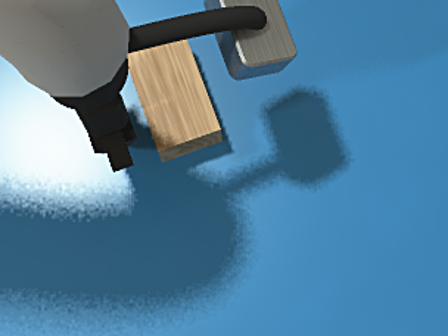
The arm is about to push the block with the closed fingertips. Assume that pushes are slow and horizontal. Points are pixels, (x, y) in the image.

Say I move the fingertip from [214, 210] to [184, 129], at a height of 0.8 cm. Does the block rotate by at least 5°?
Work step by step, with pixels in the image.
In the image, it goes mostly up.
The center of mass is at [173, 97].
The push's line passes through the center of mass.
Pushing up, through the center of mass, slides it with almost no turn.
Answer: No
